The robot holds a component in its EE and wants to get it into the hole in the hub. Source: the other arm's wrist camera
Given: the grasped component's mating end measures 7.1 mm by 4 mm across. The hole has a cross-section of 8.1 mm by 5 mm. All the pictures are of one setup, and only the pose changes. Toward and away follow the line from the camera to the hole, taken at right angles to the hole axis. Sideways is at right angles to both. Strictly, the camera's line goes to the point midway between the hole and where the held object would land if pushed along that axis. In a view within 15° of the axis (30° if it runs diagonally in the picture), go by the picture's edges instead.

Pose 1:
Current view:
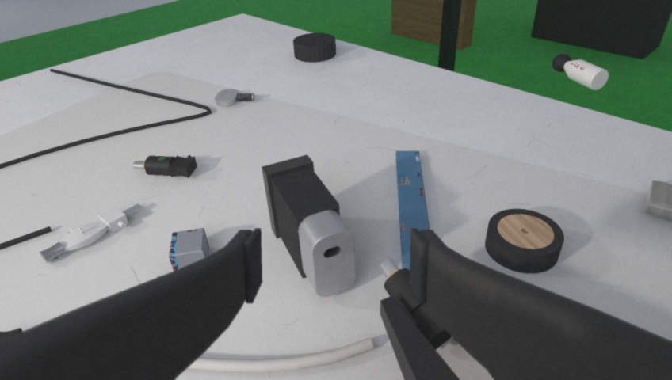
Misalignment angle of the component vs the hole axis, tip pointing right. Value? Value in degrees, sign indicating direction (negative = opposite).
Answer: 1
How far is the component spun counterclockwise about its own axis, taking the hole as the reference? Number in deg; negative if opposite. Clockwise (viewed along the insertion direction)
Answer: 31
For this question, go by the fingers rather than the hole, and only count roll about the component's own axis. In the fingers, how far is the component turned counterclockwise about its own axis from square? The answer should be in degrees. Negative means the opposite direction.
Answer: 31
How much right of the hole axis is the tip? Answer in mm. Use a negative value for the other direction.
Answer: 17.0

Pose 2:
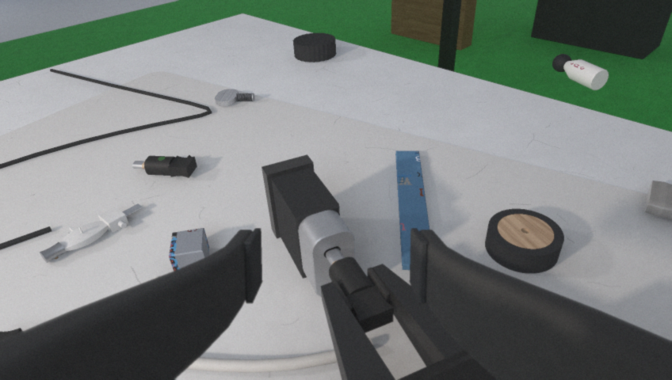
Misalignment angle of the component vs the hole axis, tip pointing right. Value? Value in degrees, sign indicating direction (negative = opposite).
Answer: 0
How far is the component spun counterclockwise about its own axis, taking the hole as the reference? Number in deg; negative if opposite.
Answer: 0
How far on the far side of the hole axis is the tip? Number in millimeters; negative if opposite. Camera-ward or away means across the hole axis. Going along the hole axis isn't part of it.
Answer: 0.2
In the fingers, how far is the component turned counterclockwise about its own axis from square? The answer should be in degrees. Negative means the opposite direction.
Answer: 0
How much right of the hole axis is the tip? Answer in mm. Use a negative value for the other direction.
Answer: -0.1

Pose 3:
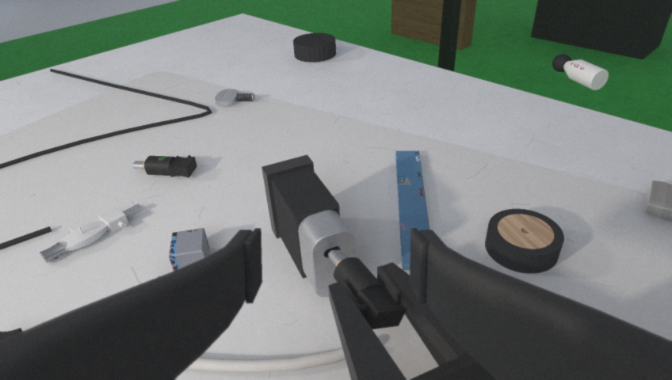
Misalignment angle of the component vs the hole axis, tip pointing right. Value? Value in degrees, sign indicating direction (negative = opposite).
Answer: -5
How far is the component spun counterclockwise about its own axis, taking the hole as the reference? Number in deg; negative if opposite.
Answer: -26
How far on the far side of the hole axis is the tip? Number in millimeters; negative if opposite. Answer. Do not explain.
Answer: -1.2
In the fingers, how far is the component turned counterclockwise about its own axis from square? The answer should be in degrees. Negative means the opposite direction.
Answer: -26
